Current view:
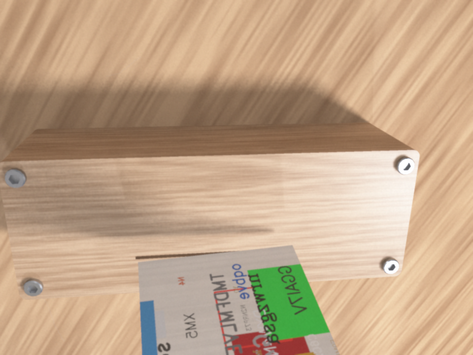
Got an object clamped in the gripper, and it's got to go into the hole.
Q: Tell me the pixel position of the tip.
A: (217, 253)
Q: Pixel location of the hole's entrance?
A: (210, 253)
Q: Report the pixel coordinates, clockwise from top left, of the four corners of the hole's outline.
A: (138, 256), (280, 248), (280, 251), (138, 259)
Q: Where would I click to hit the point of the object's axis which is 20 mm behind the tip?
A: (228, 298)
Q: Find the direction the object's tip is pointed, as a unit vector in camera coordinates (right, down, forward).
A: [-0.20, -0.57, 0.80]
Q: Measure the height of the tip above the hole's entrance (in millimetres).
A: 9.1
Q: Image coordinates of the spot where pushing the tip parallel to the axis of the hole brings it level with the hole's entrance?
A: (215, 241)
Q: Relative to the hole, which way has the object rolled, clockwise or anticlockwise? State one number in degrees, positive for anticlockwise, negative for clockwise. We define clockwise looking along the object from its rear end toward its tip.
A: 1
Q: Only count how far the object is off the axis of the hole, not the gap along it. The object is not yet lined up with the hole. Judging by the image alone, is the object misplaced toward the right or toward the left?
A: Toward the right
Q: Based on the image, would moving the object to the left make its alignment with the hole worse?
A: No
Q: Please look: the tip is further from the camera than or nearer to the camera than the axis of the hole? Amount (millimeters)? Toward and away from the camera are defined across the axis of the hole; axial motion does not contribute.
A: 4.7 mm nearer
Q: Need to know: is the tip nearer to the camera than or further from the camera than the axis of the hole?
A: Nearer
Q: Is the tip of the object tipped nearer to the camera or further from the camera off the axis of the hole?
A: Nearer
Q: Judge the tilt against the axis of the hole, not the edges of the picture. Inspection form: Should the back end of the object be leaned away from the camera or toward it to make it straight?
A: The back end should be leaned 15° toward the camera.
